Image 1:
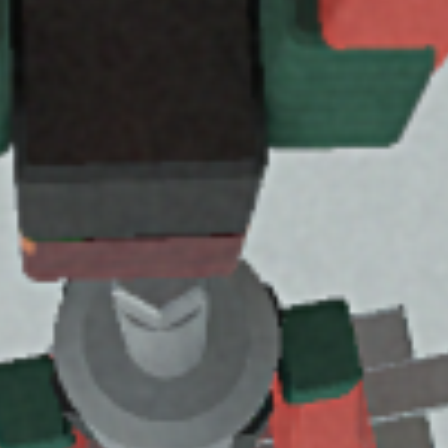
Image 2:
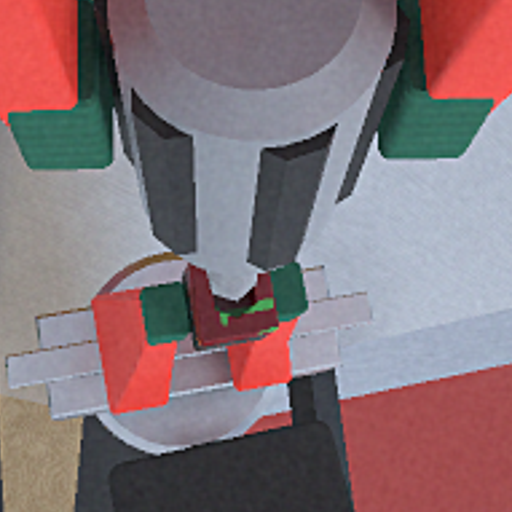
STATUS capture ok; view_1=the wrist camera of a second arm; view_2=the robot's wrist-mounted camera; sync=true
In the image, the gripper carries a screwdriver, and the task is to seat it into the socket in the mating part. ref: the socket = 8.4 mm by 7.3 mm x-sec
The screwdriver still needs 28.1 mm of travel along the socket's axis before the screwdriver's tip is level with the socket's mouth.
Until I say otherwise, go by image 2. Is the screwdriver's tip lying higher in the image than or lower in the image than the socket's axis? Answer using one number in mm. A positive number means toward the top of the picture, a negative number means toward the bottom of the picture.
-0.3

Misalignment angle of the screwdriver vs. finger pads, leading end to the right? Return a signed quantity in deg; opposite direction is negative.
0.0

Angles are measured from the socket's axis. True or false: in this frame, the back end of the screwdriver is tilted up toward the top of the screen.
True

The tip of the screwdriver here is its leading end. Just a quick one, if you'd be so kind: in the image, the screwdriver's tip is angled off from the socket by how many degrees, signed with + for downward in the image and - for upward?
+4.9°

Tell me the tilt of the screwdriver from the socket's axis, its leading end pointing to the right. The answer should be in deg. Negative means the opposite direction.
4.2

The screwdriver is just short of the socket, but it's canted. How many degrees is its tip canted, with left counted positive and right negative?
-4.2°
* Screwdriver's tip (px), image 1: (157, 264)
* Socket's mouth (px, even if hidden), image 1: (126, 167)
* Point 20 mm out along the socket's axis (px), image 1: (120, 243)
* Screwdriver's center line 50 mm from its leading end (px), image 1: (165, 334)
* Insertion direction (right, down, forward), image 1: [0.00, -0.28, -0.96]
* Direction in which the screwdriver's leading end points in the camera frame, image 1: [-0.05, -0.19, -0.98]
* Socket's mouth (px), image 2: (233, 294)
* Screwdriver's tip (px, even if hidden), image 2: (231, 276)
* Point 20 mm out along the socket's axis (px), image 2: (245, 281)
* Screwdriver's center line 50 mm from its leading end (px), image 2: (237, 190)
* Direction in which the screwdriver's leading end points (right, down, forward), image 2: [-0.01, 0.28, 0.96]
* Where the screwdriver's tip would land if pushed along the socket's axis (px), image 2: (216, 295)
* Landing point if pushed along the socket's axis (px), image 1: (172, 161)

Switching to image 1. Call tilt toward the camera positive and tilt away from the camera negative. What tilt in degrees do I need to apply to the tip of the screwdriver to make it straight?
-6.0°

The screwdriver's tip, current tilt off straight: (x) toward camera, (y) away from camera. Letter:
x

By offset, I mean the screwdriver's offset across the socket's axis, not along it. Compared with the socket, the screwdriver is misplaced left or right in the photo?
Right

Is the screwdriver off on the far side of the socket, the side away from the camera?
Yes
